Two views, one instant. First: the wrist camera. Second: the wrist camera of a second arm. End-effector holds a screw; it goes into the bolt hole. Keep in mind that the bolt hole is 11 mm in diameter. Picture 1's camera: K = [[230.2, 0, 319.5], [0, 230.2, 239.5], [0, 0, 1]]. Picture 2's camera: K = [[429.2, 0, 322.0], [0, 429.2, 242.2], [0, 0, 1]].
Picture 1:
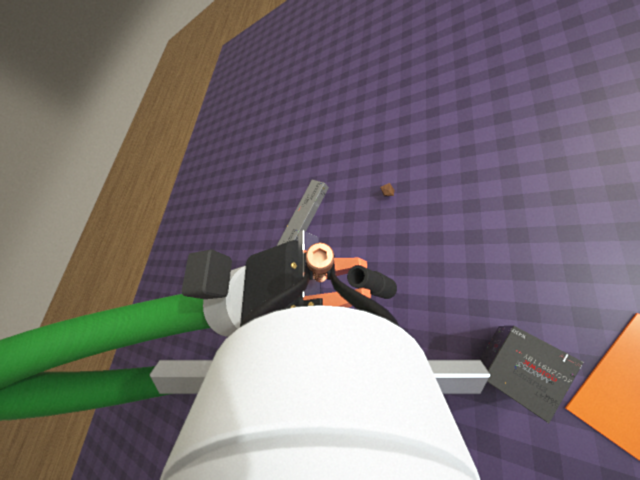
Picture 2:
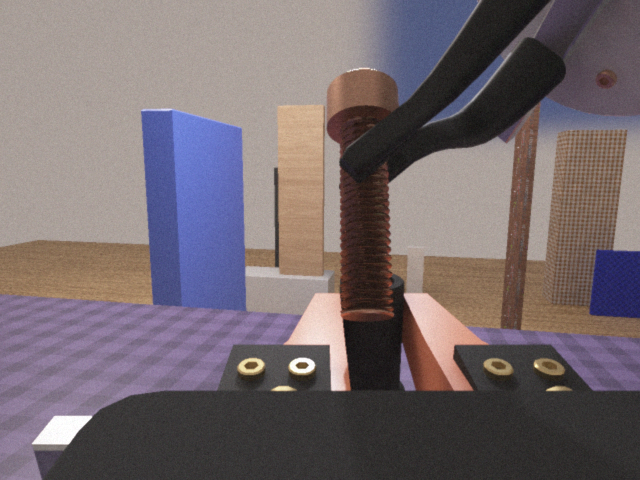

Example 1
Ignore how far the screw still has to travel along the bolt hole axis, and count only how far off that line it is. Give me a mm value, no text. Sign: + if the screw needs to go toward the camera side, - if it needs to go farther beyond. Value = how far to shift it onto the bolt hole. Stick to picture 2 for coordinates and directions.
-29
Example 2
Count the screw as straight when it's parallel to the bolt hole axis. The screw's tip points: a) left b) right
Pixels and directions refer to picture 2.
b
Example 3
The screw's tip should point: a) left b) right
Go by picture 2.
a
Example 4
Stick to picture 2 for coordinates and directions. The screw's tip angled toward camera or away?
toward
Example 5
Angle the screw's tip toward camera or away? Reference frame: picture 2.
away
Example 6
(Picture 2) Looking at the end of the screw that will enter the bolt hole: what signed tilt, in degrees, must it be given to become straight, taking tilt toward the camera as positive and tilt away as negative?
-34°
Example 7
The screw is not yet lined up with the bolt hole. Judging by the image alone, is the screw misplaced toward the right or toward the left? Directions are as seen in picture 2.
Toward the left
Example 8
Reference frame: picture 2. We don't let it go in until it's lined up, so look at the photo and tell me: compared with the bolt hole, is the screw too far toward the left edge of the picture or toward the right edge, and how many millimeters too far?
Toward the left edge, 1 mm
